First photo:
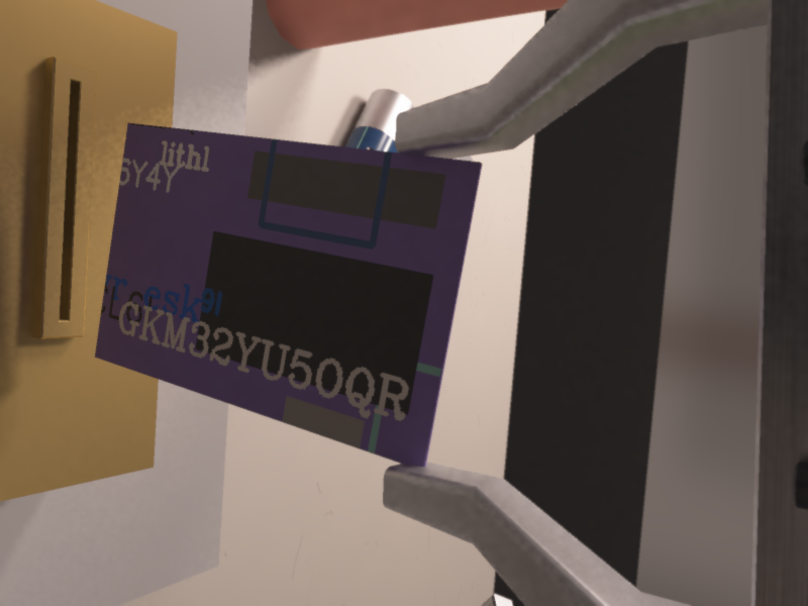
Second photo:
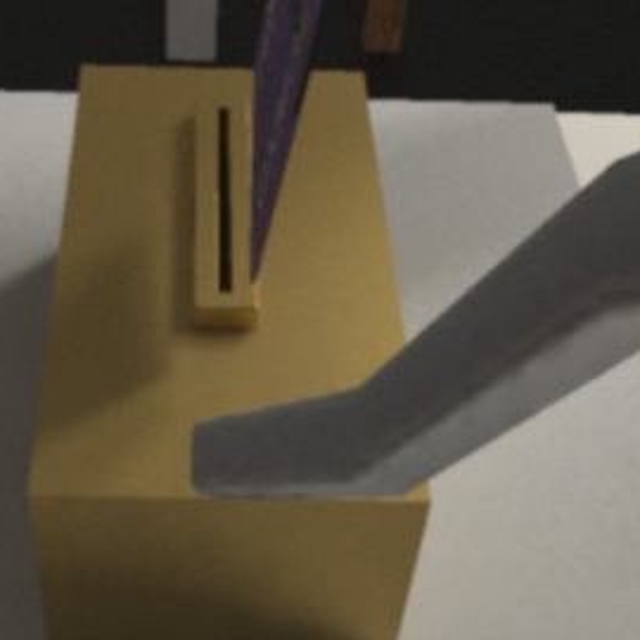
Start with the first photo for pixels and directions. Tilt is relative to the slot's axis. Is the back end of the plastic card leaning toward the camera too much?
No

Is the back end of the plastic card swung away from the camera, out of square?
Yes

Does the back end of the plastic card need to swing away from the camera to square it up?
No

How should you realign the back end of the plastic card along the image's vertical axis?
Tilt it up

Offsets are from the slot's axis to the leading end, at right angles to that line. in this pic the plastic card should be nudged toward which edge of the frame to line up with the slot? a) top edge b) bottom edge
a

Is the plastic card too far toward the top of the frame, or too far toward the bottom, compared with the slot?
Too far toward the bottom

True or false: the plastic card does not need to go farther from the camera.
True

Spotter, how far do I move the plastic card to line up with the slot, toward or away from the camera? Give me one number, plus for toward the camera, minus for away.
+3.9 mm
